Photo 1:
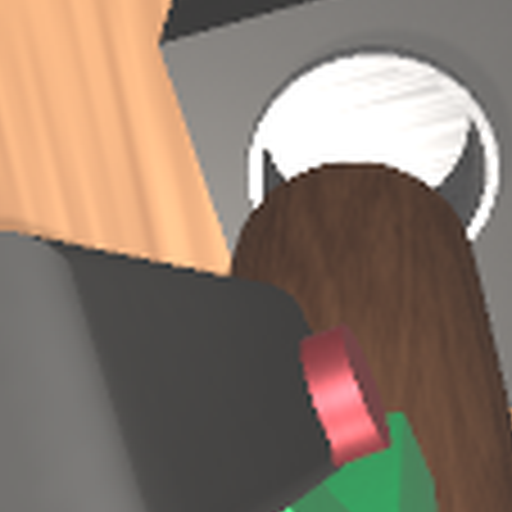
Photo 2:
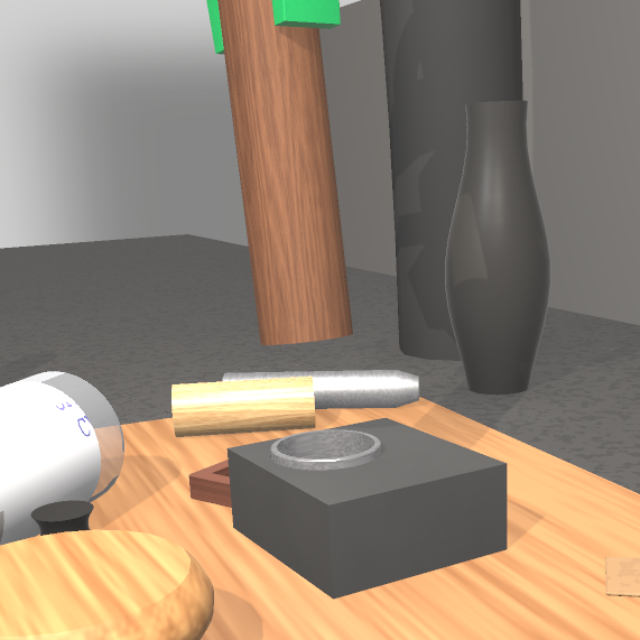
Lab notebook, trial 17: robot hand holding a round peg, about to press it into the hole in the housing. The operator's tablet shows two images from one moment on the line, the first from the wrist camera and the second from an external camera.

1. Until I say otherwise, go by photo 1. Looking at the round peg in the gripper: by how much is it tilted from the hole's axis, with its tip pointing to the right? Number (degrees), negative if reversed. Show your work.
Tip at x=353, y=279
10 mm back along its center line: x=353, y=308
If it were straight, that would be at x=356, y=318
The difference has a component of 2.3 px to the left
At about 8.89 px/mm, that's 2.3 / 8.89 = 0.3 mm
Its tail end leans asin(0.3 / 10) = 2° that way, so its tip points to the right
So: 2
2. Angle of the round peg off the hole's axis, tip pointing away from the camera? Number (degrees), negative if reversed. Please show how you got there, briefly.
If it were straight, the round peg would be seen about 26° from end-on
It's seen about 19° from end-on
Its tail end leans 26 - 19 = 7° nearer to the camera, so its tip points further from the camera
So: 7
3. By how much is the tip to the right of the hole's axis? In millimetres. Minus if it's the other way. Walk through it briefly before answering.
Tip at x=353, y=279, hole at x=374, y=174
Gap along the axis ≈ 34.7 mm
Pushed straight in, it lands at x=344, y=170
Its miss has a component of 29.0 px to the left
Scale that way ≈ 7.16 px/mm
Offset = 29.0 / 7.16 = 4.1 mm
So: -4.1
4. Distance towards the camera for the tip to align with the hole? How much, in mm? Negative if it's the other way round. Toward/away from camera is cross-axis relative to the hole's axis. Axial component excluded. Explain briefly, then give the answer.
Photo 1: tip at x=353, y=279, hole at x=374, y=174
Photo 2: tip at x=306, y=339, hole at x=325, y=444
Let g be the gap along the axis, d the offset away from photo 1's camera, and s the offset to the right in photo 1
s ≈ -4.0 mm
In photo 1 it looks 12.0 mm out along the axis: 0.38 g + 0.93 d + 0.02 s = 12.0
In photo 2 it looks 33.3 mm out along the axis: 0.96 g - 0.26 d + 0.09 s = 33.3
Solving: g = 34.7 mm, d = -1.2 mm
So: -1.2
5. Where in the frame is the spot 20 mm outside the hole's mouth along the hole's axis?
x=381, y=233
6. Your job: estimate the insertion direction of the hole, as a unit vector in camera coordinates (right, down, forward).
[0.02, -0.43, 0.90]
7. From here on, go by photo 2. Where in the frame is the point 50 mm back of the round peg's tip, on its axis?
x=287, y=177
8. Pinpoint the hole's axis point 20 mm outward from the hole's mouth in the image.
x=322, y=383
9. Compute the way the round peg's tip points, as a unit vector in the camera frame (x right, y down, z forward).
[0.11, 0.98, 0.15]
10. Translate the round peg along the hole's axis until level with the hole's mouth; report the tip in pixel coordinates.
x=312, y=445
